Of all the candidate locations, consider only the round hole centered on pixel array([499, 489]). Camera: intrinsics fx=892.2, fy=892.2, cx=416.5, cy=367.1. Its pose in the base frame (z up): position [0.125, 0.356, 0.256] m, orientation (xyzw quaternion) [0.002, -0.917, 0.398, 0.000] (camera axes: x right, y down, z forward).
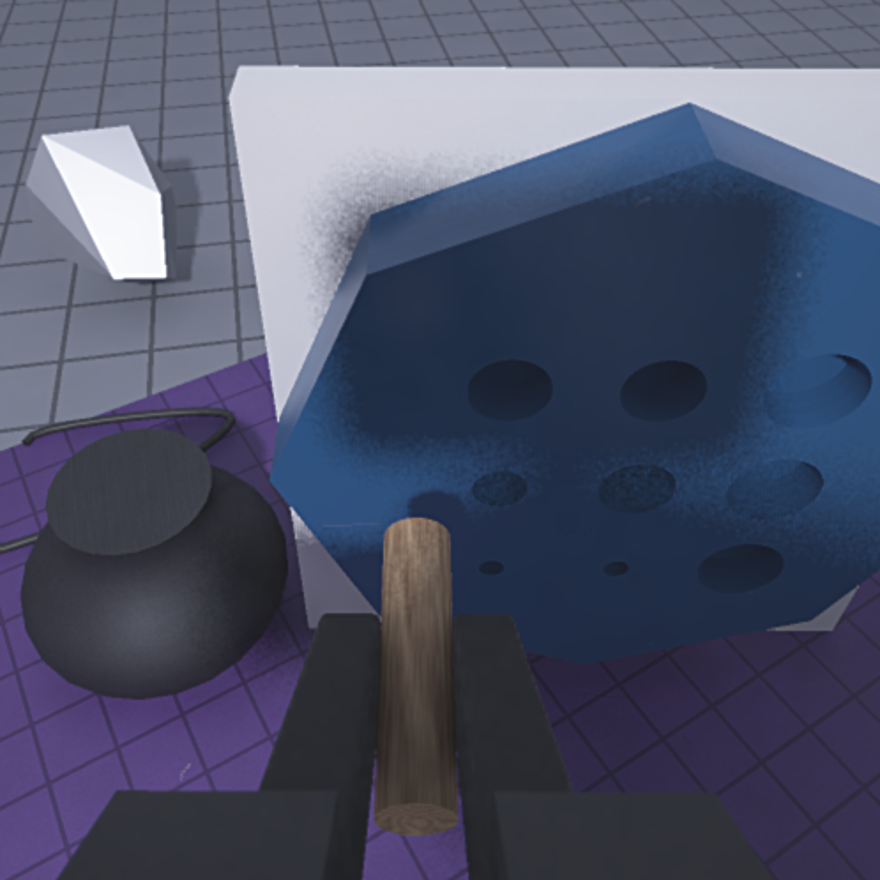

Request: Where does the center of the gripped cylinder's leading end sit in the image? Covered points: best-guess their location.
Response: (417, 538)
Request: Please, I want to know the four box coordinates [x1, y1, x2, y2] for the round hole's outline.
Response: [472, 471, 527, 506]
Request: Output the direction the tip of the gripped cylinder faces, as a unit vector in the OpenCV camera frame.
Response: [0.00, -0.68, 0.73]
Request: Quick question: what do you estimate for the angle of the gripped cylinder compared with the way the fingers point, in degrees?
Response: 42°
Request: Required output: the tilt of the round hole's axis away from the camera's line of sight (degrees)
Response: 51°
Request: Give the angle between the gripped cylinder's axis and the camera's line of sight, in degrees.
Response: 54°
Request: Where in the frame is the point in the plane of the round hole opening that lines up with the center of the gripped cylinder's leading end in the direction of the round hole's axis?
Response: (417, 422)
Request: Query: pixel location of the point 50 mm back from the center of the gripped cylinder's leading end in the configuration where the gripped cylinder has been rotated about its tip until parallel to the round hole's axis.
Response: (415, 815)
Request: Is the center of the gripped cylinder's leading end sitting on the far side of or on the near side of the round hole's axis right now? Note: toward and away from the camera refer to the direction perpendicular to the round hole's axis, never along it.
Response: Near side
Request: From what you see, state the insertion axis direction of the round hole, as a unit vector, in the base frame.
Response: [0.00, -1.00, 0.00]
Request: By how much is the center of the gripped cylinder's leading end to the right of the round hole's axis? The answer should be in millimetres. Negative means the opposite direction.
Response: -18
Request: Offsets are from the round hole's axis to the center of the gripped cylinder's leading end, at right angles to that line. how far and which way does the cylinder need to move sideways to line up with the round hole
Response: 18 mm right
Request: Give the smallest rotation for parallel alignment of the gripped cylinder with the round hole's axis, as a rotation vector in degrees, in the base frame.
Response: [0, 0, 0]
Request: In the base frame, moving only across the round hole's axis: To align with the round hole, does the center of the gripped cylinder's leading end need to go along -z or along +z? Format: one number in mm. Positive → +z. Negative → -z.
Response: -22
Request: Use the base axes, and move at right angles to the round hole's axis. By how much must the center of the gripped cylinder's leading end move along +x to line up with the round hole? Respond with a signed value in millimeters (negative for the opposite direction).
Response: -19
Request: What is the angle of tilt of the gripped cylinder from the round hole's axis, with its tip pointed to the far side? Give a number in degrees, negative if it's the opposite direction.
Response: 0
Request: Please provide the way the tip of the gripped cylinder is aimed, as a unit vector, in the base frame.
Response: [0.00, -1.00, 0.00]
